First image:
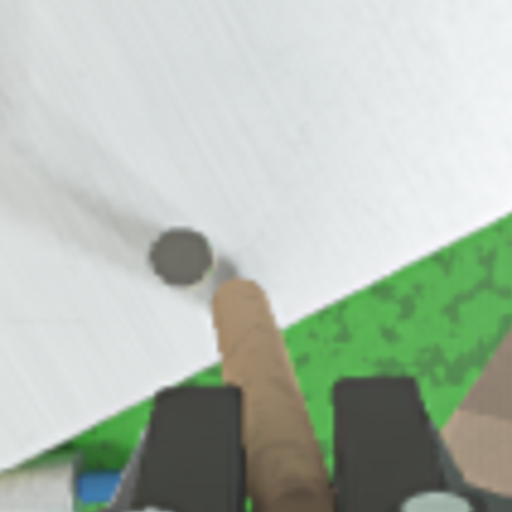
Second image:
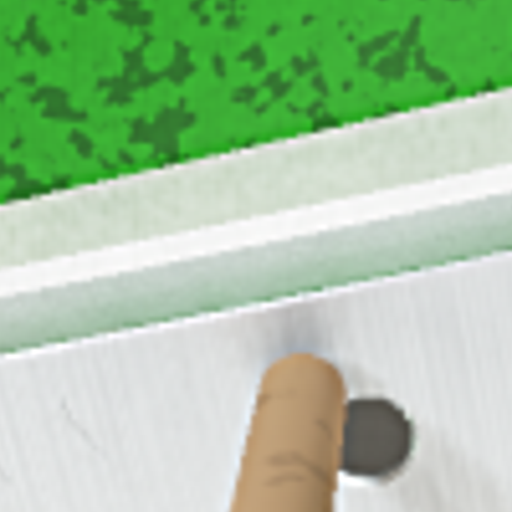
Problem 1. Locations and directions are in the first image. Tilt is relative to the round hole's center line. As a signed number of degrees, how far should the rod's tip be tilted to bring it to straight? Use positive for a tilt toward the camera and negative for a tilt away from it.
+2.3°

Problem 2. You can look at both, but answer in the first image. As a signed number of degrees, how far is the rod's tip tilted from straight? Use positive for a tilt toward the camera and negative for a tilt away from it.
-2.3°

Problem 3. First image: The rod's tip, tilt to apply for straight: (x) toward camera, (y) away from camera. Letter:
x

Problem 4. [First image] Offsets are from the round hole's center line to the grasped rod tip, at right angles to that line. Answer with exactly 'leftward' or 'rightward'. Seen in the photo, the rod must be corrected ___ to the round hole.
leftward

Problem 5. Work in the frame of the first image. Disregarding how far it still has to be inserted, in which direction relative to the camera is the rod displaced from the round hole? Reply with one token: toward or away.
away

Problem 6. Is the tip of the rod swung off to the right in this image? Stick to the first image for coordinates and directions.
No.

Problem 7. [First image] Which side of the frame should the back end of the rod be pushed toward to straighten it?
Left
